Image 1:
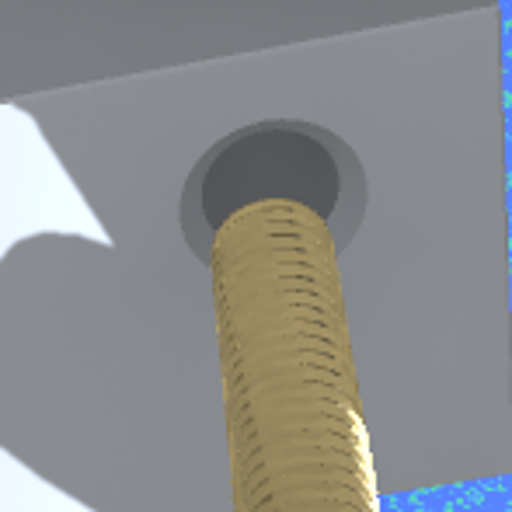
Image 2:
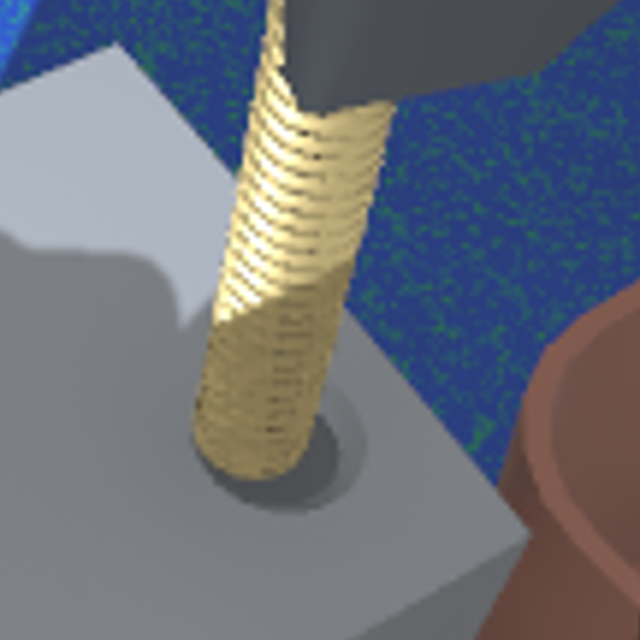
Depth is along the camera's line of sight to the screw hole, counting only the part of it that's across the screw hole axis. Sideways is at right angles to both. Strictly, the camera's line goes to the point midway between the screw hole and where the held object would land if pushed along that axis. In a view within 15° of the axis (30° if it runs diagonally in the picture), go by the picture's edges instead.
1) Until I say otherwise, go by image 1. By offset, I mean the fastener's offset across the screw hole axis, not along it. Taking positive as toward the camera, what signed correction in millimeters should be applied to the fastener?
+3 mm
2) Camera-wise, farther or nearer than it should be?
Farther
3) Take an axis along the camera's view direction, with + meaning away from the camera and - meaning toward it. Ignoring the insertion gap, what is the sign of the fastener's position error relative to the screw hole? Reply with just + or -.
+
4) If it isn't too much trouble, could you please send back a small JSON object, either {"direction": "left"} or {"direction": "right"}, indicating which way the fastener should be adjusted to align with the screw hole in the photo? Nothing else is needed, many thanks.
{"direction": "right"}
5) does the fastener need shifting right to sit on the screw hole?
yes
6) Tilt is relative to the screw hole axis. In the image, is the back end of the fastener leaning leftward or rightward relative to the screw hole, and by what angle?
Leftward, 3°
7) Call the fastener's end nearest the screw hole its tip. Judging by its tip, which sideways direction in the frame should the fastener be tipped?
Left
